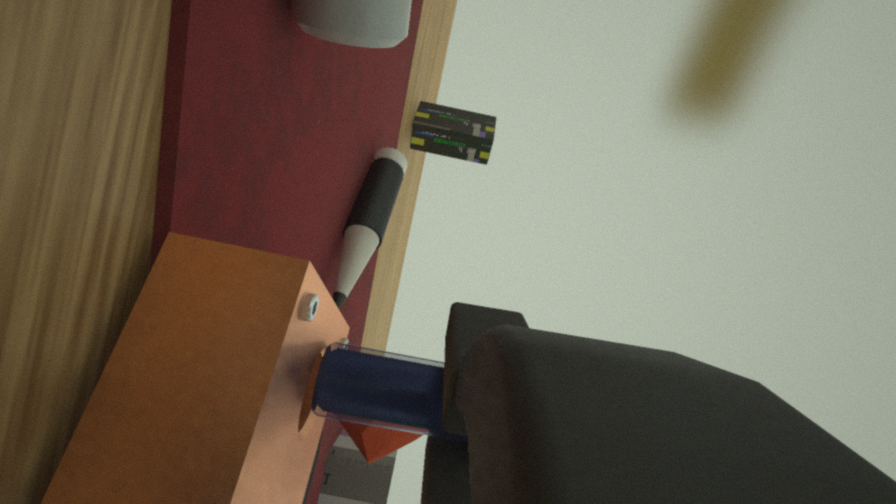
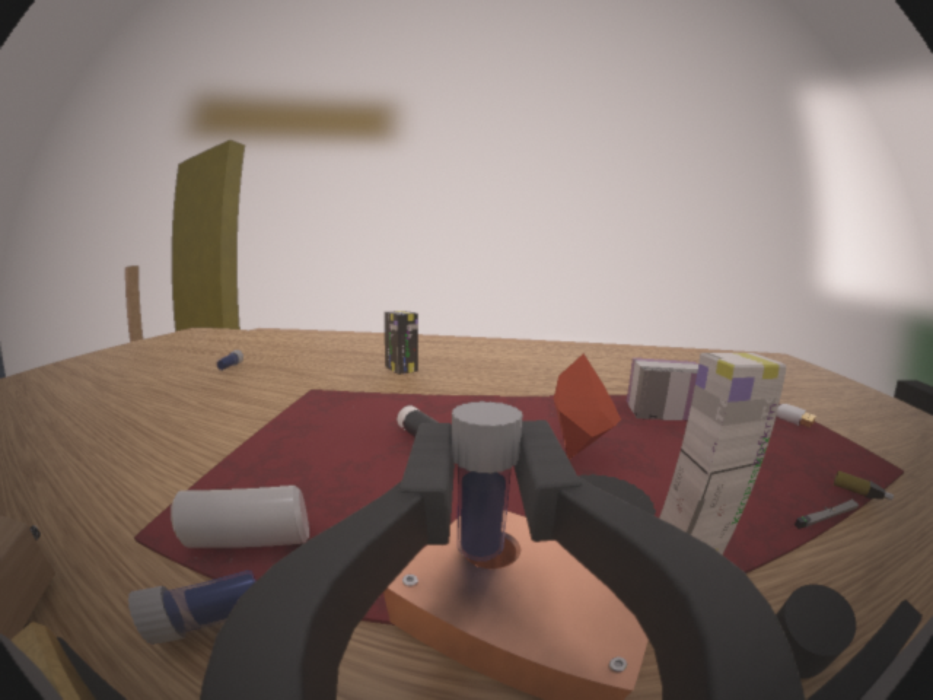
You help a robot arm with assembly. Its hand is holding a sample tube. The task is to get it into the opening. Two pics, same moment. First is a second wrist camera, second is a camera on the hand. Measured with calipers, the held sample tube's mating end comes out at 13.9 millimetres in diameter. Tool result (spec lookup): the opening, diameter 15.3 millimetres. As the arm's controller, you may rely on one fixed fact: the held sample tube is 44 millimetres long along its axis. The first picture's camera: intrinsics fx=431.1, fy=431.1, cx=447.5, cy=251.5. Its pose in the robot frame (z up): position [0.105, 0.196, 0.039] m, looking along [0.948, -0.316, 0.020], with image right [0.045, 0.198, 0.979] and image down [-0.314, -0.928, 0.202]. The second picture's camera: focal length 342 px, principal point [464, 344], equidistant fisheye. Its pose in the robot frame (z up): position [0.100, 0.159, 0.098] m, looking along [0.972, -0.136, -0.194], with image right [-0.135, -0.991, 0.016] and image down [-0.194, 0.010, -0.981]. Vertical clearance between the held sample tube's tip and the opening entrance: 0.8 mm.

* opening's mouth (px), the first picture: [315, 392]
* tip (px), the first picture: [321, 377]
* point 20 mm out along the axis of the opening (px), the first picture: [416, 412]
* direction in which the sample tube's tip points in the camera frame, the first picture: [-0.98, -0.20, -0.07]
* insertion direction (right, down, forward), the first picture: [-0.98, -0.20, -0.02]
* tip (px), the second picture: [480, 547]
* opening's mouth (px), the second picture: [491, 548]
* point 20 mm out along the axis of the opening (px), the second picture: [495, 497]
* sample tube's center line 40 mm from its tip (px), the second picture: [486, 427]
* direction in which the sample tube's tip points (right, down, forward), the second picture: [-0.02, 0.99, 0.14]
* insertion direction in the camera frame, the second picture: [-0.02, 0.98, 0.19]
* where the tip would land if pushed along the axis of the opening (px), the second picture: [479, 548]
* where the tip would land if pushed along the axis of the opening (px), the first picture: [317, 376]
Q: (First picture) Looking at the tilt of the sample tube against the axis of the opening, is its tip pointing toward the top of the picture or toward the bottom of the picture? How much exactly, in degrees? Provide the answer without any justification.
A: down, 1.1 deg
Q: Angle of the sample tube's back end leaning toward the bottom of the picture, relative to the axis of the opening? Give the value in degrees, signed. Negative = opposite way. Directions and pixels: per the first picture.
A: -1.1
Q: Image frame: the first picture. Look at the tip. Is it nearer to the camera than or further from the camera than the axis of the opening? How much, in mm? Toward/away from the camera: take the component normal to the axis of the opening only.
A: nearer, 1.9 mm
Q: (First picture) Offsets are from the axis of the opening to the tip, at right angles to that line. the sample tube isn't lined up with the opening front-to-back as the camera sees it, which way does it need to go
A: back, away from the camera
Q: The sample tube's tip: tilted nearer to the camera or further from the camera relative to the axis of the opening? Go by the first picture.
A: nearer
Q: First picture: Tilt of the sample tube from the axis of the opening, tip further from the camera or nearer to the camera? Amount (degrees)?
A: nearer, 2.7 deg
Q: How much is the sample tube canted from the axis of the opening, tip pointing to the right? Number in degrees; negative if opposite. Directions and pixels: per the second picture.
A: -0.1
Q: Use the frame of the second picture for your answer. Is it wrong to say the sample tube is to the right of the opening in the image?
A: Yes
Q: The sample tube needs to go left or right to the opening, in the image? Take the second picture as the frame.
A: Right
